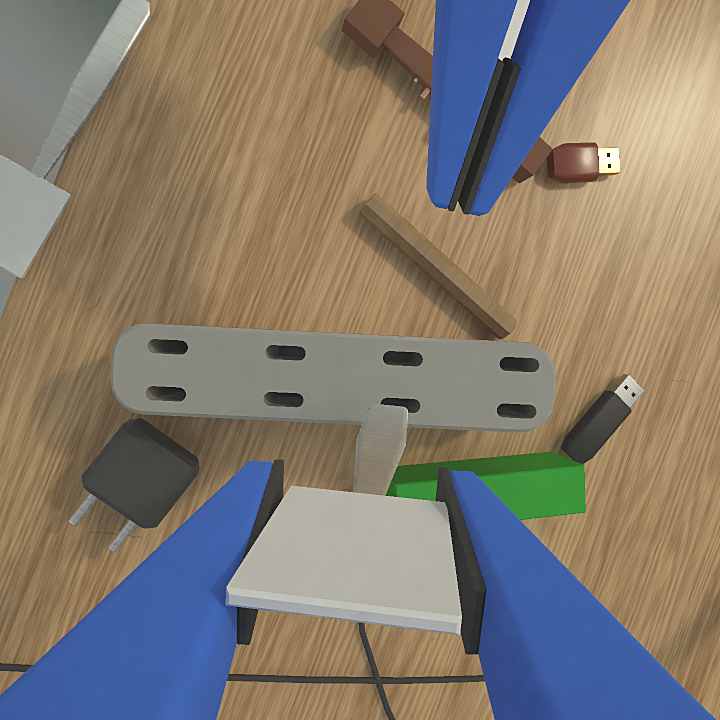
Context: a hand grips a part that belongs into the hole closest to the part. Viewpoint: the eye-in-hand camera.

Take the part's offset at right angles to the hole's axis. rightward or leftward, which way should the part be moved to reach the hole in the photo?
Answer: rightward
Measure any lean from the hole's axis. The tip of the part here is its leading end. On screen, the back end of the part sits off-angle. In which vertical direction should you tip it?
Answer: Up
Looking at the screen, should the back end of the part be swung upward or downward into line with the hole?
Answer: upward
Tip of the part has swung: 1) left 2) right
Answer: 2
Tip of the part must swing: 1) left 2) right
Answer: 1
